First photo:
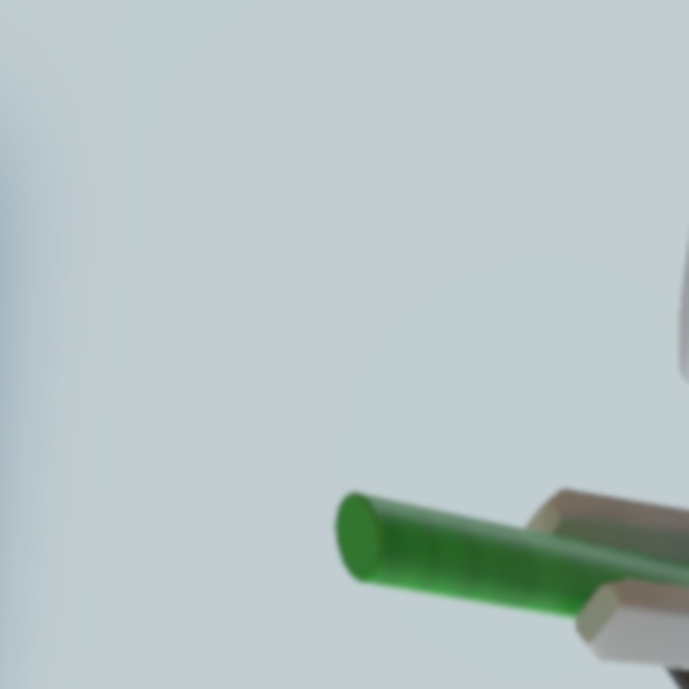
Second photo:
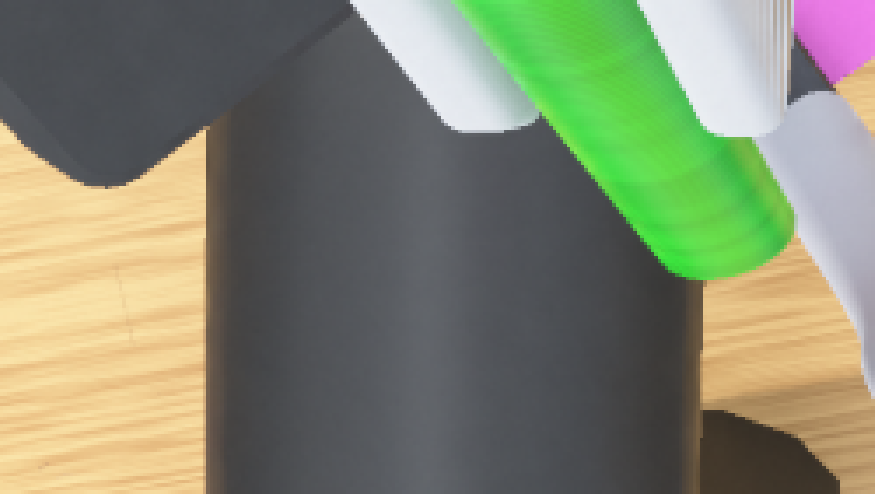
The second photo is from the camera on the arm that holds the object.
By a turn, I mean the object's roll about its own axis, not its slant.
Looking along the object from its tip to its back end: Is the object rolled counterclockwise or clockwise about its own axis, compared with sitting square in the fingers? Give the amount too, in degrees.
17° clockwise
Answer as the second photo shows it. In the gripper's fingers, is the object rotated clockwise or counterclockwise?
counterclockwise
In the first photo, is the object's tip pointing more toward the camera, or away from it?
toward
